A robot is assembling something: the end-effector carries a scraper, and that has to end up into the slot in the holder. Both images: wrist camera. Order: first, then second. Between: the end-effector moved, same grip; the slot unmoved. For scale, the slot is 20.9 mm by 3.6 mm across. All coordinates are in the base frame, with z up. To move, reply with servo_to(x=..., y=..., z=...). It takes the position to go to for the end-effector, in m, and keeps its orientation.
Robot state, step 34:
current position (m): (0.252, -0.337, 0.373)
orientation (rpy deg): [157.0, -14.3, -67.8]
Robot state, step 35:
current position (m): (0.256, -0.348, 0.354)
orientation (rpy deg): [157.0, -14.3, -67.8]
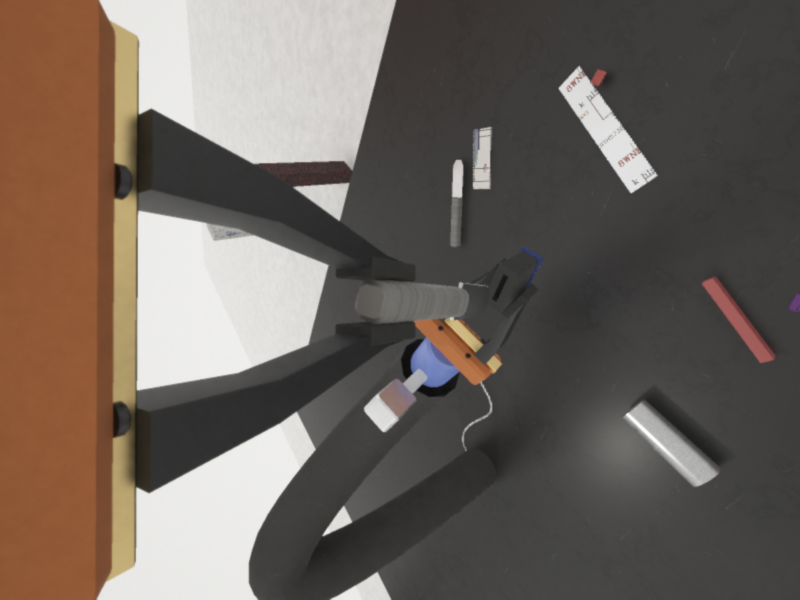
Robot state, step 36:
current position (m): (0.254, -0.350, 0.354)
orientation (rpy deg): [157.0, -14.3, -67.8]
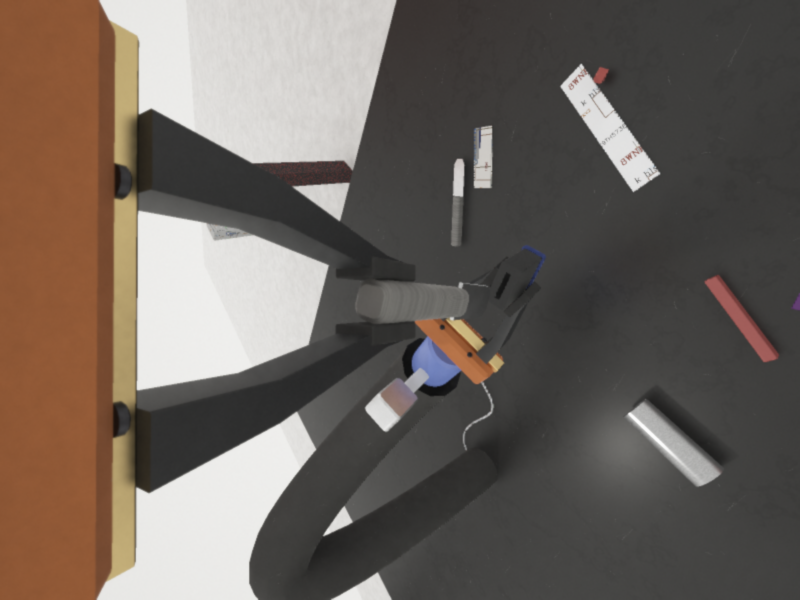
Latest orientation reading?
[157.0, -14.3, -67.8]
